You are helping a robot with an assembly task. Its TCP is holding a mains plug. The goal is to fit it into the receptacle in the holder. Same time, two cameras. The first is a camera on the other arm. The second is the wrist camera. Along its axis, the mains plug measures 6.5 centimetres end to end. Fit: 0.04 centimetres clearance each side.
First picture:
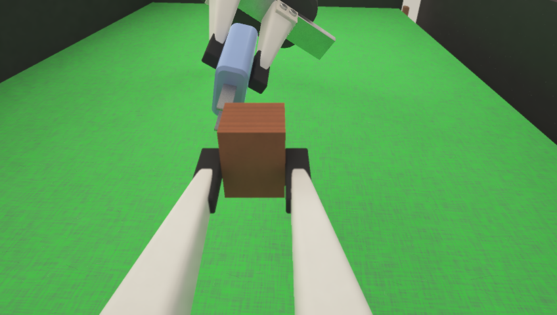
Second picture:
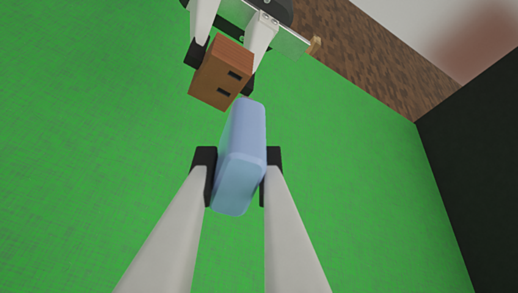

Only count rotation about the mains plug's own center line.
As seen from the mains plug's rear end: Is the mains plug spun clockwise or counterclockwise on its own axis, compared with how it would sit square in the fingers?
clockwise

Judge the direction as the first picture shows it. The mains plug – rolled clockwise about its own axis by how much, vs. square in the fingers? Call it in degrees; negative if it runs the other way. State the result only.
-20

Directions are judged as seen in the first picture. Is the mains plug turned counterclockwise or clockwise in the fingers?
counterclockwise

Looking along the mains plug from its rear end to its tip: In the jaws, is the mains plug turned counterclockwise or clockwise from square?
clockwise
